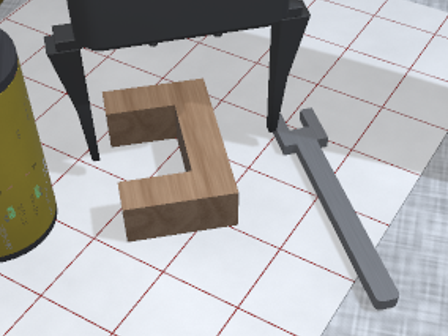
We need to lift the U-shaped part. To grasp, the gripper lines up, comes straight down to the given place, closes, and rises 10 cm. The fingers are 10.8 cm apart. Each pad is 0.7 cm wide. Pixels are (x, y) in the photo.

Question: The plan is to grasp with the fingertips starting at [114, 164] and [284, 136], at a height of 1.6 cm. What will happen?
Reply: It's held firmly, and lifts cleanly.
